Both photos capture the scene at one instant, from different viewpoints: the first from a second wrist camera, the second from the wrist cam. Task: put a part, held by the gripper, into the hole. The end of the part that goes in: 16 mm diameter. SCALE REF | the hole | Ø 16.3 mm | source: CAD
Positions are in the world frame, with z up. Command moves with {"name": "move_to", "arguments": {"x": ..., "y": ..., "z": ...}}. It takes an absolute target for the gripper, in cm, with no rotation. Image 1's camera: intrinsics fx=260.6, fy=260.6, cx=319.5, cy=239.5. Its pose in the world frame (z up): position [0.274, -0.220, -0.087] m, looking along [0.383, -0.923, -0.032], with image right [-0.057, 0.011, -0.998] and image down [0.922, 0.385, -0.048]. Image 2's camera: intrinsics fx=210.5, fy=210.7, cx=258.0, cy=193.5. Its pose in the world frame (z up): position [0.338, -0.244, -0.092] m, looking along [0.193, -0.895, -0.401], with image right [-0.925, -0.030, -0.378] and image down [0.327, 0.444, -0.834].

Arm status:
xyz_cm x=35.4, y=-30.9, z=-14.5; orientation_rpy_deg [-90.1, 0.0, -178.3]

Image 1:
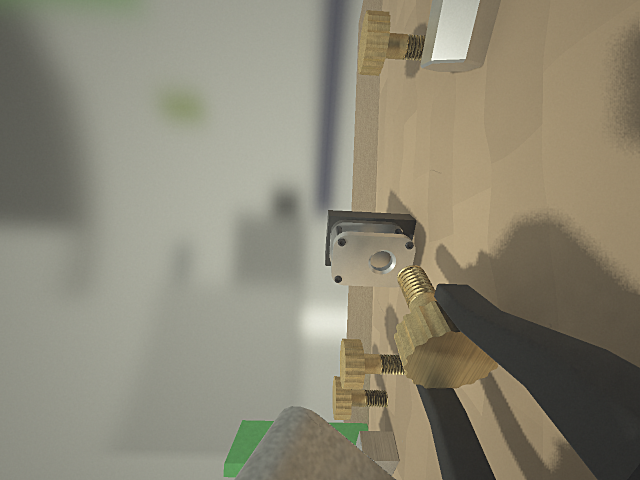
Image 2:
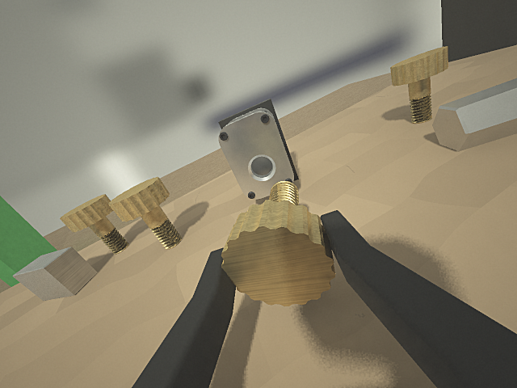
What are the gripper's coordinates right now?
x=35.4, y=-30.9, z=-14.5
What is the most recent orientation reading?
[-90.1, 0.0, -178.3]
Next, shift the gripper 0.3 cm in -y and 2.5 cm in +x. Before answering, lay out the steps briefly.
Now at x=35.4, y=-30.9, z=-14.5
Move by x=2.5, y=-0.3, z=0.0
x: 35.4 + 2.5 = 37.9
y: -30.9 - 0.3 = -31.2
z: -14.5 + 0.0 = -14.5
Final answer: {"name": "move_to", "arguments": {"x": 37.9, "y": -31.2, "z": -14.5}}
